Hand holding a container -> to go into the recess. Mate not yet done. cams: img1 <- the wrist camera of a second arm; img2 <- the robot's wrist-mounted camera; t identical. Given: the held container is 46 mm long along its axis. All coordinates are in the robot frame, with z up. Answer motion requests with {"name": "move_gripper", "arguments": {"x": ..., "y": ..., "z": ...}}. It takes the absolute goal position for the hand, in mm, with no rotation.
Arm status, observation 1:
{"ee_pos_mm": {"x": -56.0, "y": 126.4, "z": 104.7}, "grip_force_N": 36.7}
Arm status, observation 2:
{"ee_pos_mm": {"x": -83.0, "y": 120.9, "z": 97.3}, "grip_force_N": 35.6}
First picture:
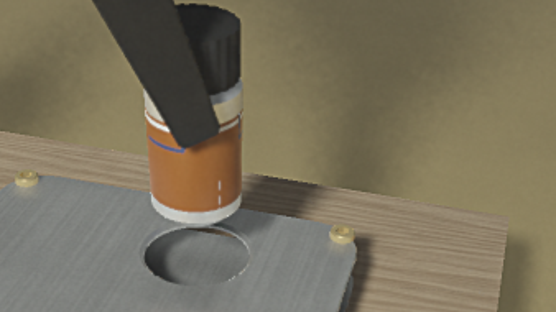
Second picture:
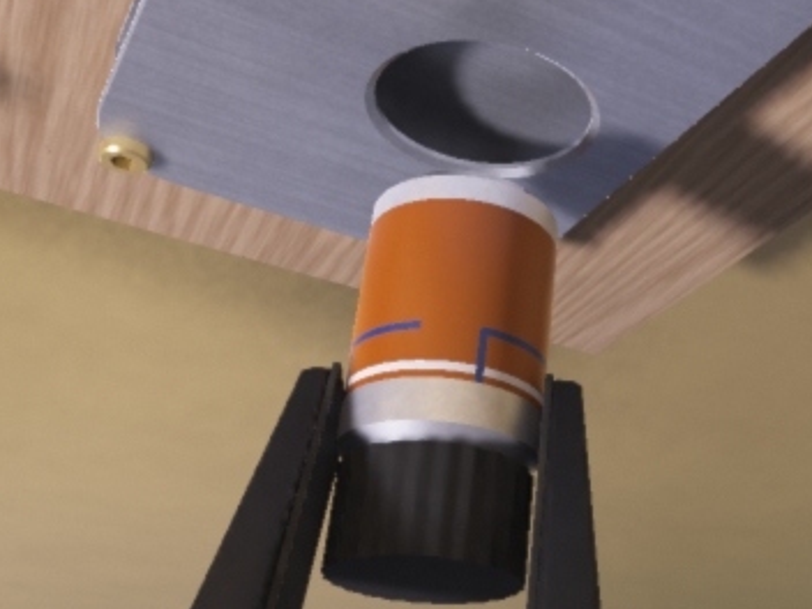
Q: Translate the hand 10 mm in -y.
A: {"name": "move_gripper", "arguments": {"x": -83.0, "y": 110.9, "z": 97.3}}
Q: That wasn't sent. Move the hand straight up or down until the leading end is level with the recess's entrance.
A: {"name": "move_gripper", "arguments": {"x": -83.0, "y": 120.9, "z": 82.7}}
